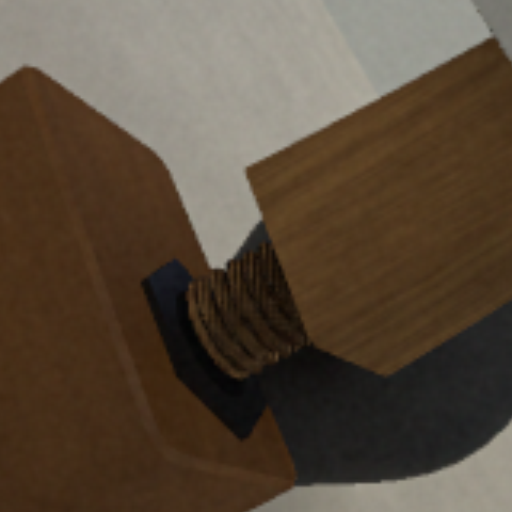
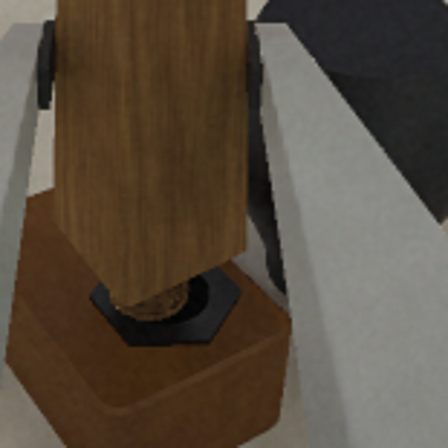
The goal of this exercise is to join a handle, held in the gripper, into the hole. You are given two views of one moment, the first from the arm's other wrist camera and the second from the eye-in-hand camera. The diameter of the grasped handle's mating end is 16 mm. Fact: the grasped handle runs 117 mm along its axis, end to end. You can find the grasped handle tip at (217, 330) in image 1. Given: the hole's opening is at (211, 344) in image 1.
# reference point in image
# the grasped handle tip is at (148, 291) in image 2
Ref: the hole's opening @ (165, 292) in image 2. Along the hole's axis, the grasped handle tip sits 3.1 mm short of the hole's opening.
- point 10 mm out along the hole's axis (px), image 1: (270, 309)
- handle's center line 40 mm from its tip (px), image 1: (471, 187)
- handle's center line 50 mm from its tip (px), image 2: (149, 88)
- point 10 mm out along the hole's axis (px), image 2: (166, 256)
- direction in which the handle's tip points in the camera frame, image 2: [0.00, 0.83, 0.55]
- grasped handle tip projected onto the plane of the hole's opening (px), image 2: (148, 302)
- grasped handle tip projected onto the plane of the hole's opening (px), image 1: (198, 341)
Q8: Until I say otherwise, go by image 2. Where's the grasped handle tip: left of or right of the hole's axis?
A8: left
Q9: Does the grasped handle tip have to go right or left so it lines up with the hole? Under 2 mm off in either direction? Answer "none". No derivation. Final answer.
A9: right
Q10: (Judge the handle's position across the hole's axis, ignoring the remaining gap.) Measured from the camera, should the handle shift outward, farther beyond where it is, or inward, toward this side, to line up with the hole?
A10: Outward
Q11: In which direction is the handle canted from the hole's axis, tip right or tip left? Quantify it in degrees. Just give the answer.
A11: 0°
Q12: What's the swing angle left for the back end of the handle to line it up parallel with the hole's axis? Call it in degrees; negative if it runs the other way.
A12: 0
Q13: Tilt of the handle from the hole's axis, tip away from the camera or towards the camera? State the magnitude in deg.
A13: away, 4°
